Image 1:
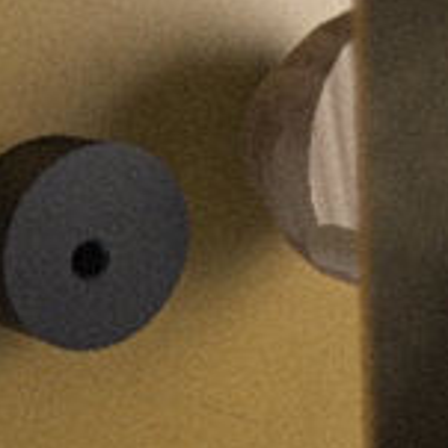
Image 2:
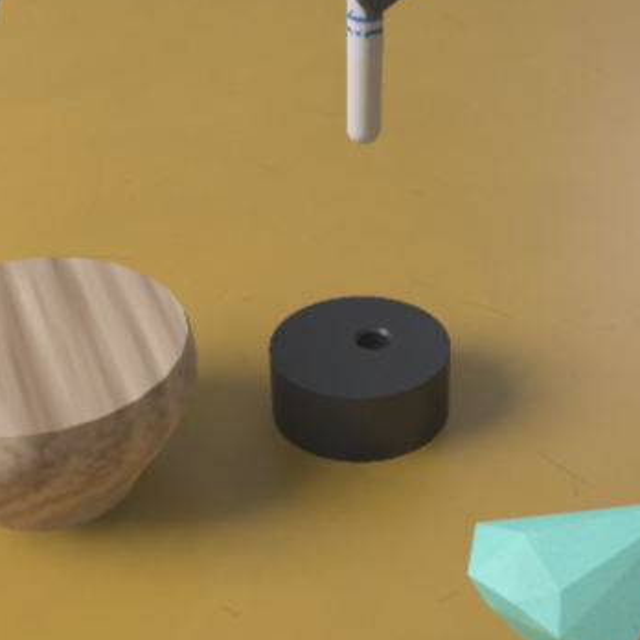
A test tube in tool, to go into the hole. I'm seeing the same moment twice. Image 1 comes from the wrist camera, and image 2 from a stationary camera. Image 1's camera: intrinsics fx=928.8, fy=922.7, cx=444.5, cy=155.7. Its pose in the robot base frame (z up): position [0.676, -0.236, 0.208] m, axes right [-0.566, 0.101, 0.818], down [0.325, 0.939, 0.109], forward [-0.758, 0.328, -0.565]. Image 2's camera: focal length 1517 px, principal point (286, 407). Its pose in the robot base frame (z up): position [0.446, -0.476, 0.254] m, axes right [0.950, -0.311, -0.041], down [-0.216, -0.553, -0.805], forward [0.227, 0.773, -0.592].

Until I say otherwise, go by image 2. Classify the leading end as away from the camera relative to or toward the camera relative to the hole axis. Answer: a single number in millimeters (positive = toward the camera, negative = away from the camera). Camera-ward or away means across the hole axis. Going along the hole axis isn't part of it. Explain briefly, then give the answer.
Image 2: leading end at (364, 142), hole at (373, 338)
Image 1: leading end at (314, 240), hole at (90, 260)
Let g be the gap along the axis, d the offset away from image 2's camera, and s the offset to the right in image 2
s ≈ -1.8 mm
In image 2 it looks 46.9 mm out along the axis: 0.83 g + 0.56 d = 46.9
In image 1 it looks -15.3 mm across the axis (down is positive): 0.95 d + 0.31 s = -15.3
Solving: g = 67.0 mm, d = -15.5 mm
Answer: 15.5
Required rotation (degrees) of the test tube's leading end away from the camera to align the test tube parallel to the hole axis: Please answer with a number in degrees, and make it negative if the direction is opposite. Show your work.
Leading end at (364, 142)
30 mm back along its center line: (365, 21)
If it were straight, that would be at (362, 23)
The difference has a component of 2.0 px away from the camera
At about 1.7 px/mm, that's 2.0 / 1.7 = 1.2 mm
Its tail end leans asin(1.2 / 30) = 2° that way, so its leading end points toward the camera
Answer: 2
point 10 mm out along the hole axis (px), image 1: (117, 268)
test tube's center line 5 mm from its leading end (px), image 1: (333, 245)
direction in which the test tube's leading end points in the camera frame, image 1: [-0.80, -0.15, 0.58]
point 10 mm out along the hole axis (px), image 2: (372, 307)
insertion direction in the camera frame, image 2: [0.04, 0.81, 0.59]
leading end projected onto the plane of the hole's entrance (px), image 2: (367, 371)
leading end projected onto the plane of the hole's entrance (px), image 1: (102, 194)
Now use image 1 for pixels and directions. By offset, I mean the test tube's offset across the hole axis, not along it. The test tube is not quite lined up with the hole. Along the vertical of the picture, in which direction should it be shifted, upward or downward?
Downward
